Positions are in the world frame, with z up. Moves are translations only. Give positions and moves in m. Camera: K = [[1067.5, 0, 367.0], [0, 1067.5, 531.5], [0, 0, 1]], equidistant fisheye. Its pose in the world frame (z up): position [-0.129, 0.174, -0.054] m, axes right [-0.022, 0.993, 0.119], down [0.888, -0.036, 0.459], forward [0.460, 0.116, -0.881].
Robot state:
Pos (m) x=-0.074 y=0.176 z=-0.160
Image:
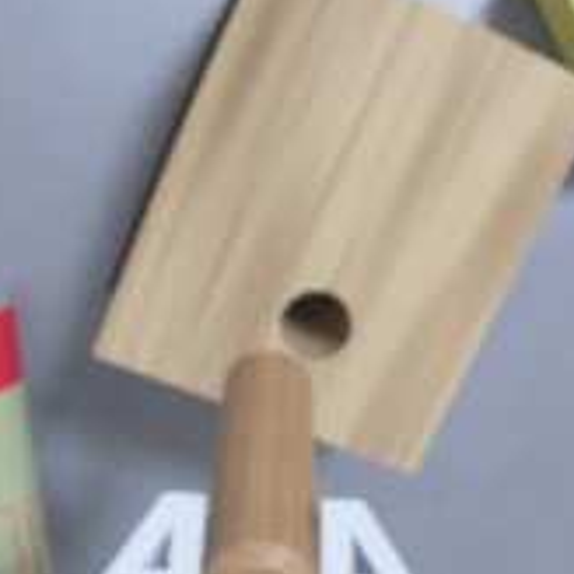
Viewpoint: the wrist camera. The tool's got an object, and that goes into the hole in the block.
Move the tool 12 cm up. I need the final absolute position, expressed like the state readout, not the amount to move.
x=-0.074 y=0.176 z=-0.040
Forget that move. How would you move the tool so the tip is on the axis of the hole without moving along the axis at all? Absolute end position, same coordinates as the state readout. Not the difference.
x=-0.073 y=0.185 z=-0.160
